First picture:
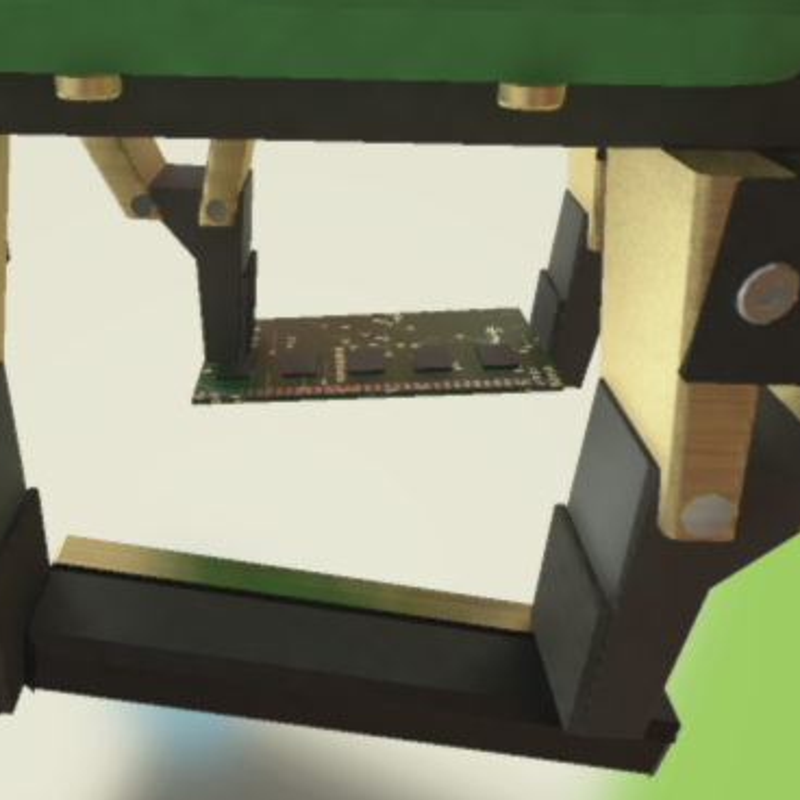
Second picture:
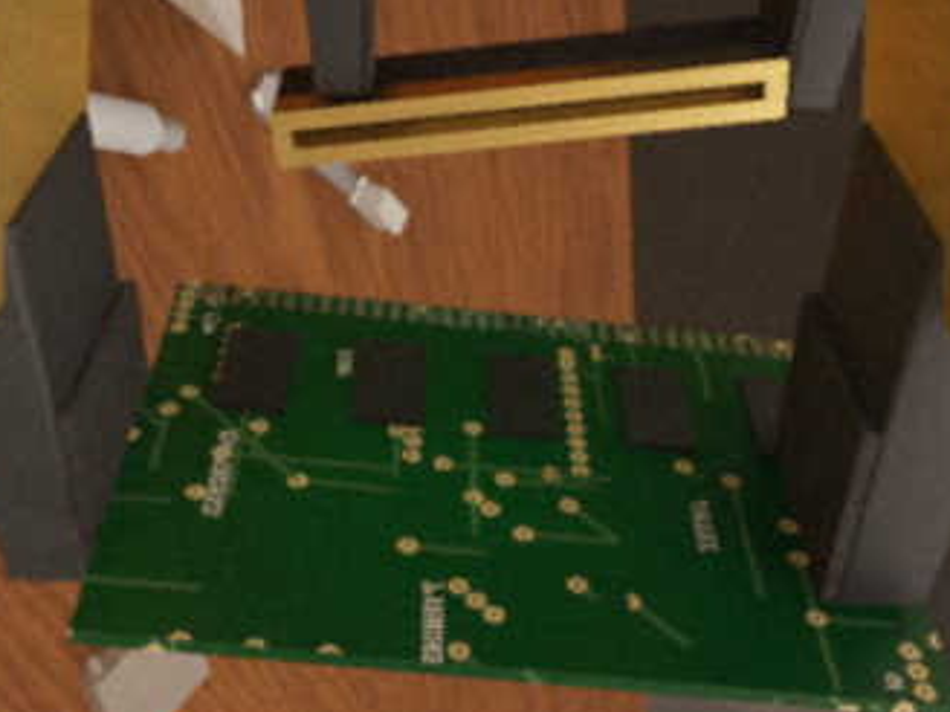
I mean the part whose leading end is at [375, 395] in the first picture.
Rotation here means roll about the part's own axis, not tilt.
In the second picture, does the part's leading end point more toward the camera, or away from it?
Away
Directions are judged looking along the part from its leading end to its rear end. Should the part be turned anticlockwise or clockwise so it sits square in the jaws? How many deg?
6.1° clockwise
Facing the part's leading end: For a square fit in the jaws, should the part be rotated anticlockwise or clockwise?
Clockwise
